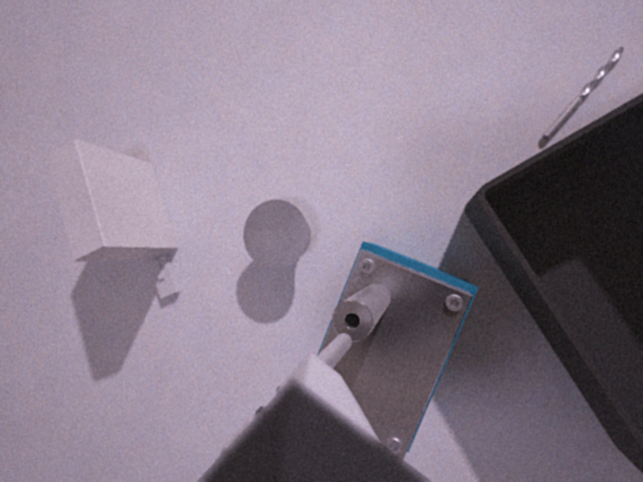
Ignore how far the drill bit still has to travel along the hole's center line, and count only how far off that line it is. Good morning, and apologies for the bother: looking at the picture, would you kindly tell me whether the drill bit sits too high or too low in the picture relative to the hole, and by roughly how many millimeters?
Too low, by 3.1 mm
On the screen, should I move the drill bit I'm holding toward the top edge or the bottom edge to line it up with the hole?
top
